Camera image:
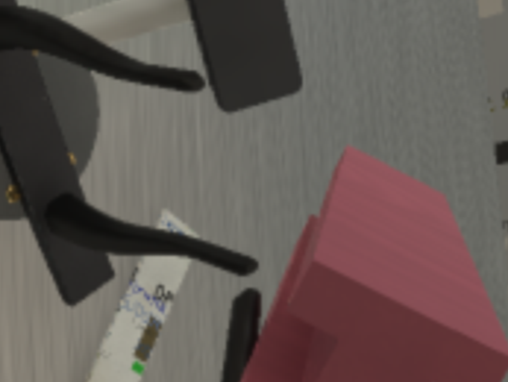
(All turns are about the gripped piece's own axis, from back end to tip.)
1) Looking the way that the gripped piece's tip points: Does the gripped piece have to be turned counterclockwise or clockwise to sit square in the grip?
counterclockwise

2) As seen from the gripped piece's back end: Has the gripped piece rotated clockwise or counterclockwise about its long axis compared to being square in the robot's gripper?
clockwise

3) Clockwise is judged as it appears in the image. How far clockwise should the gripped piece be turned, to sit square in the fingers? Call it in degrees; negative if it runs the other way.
-27

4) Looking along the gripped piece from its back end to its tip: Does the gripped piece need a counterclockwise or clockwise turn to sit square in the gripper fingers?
counterclockwise
